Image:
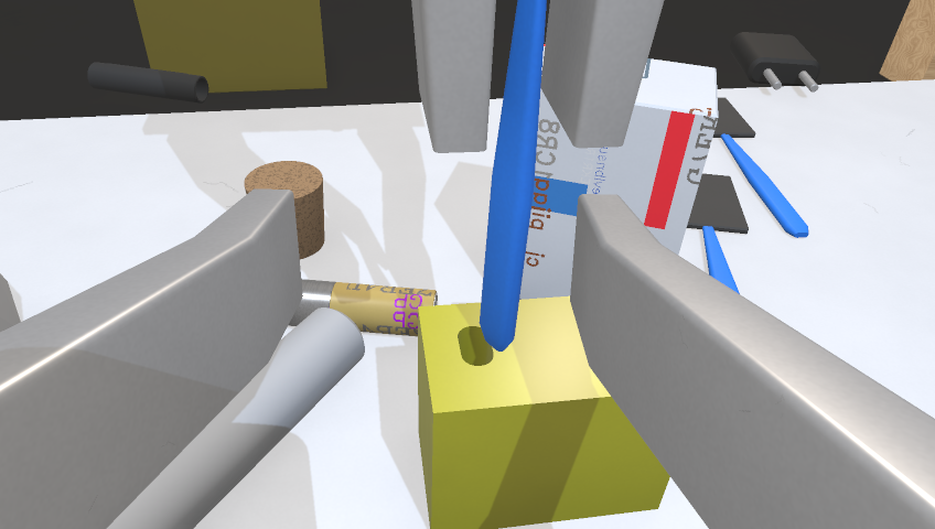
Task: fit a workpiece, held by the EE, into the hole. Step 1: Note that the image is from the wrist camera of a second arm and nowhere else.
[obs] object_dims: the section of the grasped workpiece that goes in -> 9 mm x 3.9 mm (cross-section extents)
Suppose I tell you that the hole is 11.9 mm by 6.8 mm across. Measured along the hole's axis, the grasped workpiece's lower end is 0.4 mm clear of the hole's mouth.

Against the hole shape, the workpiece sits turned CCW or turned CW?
CCW
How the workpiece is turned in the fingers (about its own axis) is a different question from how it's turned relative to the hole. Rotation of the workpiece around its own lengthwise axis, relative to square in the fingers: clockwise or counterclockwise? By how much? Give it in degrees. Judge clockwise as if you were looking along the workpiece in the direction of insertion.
Counterclockwise, 31 degrees
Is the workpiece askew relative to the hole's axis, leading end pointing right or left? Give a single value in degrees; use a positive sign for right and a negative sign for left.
-1
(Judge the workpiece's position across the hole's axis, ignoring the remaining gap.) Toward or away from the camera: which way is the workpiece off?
Away from the camera
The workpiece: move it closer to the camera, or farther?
Closer
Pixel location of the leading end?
[495, 343]
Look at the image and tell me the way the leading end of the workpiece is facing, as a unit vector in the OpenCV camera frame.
[-0.06, 0.79, 0.61]
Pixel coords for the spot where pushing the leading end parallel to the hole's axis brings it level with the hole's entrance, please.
[495, 344]
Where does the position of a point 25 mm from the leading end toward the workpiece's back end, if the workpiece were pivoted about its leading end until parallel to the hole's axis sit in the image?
[504, 248]
